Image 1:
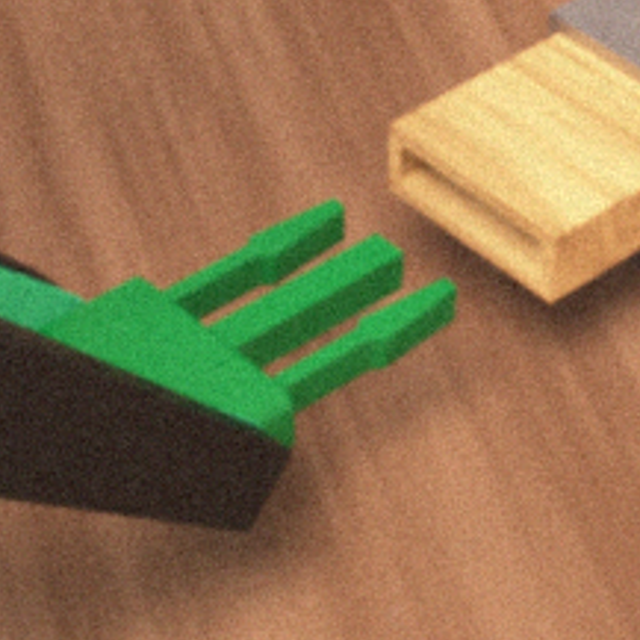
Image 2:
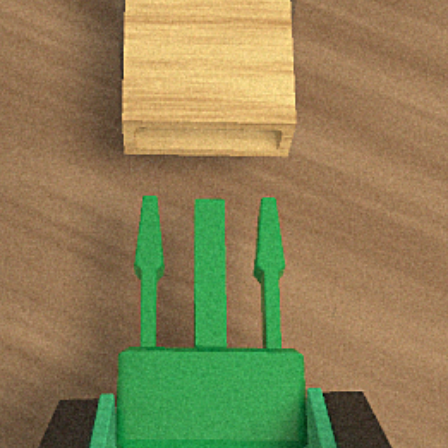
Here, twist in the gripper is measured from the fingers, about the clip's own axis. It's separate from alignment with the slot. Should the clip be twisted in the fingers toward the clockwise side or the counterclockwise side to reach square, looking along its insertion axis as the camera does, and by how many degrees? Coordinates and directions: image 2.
the counterclockwise side, 4 degrees
